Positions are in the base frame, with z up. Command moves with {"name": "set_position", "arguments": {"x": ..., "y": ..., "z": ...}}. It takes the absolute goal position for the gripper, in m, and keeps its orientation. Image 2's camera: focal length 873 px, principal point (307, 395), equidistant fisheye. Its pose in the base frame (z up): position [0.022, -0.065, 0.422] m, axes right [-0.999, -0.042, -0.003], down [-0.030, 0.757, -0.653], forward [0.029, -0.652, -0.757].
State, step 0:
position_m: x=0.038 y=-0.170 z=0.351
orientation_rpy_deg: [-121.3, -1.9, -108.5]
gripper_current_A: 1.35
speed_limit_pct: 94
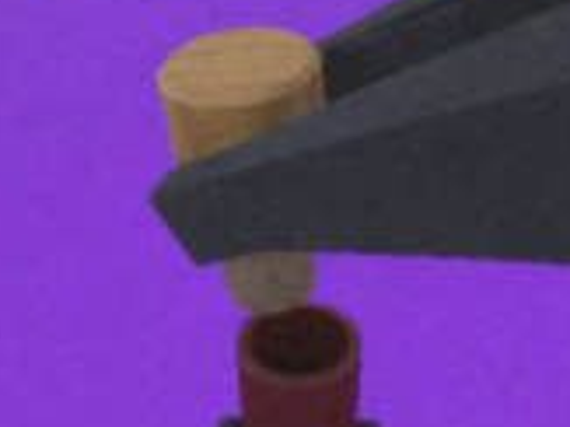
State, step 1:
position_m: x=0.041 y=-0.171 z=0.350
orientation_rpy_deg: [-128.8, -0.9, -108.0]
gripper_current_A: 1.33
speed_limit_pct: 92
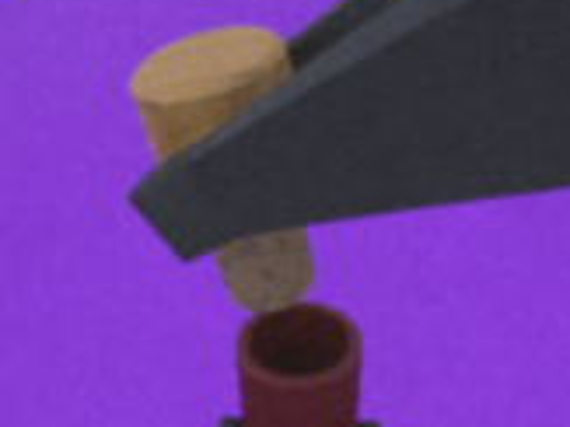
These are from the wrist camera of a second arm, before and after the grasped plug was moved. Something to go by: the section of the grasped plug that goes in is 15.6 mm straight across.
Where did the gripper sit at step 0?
x=0.038 y=-0.170 z=0.351
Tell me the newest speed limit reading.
92%
